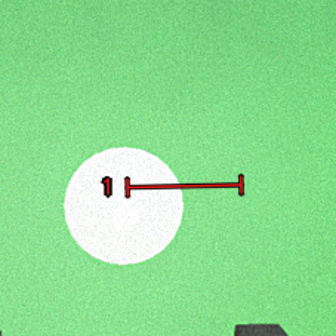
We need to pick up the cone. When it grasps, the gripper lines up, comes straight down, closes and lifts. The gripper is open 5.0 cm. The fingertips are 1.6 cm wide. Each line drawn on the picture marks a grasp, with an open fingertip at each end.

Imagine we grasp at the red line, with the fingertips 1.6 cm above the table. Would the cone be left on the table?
Yes.
